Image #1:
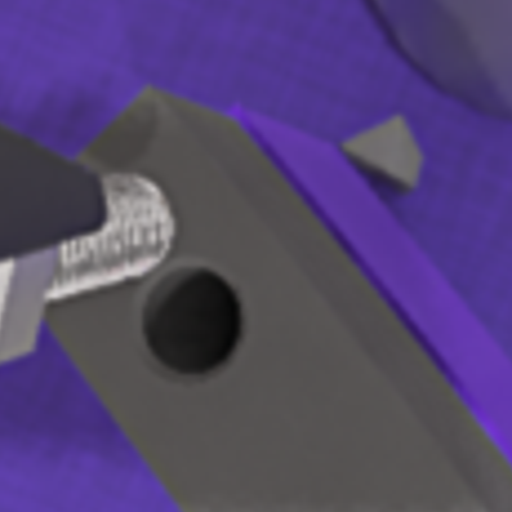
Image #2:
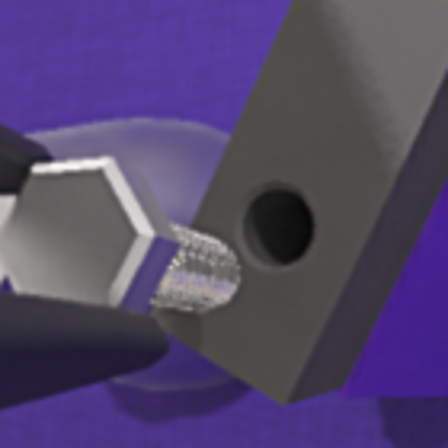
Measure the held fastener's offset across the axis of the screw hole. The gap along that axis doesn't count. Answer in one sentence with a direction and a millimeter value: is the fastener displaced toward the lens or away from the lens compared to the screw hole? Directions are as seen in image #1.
It is displaced 5 mm away from the lens.

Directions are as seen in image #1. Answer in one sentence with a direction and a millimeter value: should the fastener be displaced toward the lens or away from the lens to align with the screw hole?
It should be displaced 5 mm toward the lens.

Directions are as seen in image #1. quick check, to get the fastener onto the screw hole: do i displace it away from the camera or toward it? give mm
toward the camera, 5 mm

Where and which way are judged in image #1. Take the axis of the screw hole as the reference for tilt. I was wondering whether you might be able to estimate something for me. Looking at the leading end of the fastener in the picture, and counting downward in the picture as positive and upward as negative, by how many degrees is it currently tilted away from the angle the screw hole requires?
-8.6°

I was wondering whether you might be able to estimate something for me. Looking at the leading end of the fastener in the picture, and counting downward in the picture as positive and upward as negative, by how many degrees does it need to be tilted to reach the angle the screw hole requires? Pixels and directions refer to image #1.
+8.6°

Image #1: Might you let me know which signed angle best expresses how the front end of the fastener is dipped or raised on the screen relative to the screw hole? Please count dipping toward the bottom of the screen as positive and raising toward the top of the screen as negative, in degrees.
-8.6°

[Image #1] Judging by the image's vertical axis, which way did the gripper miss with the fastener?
Up
